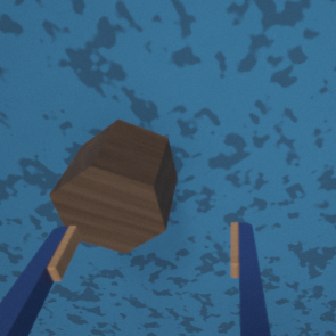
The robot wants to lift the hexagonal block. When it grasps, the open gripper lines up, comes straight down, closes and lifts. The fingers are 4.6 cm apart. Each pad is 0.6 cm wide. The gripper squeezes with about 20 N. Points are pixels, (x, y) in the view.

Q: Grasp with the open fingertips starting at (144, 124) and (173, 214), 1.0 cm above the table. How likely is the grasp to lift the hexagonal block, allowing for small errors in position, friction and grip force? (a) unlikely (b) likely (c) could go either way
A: c
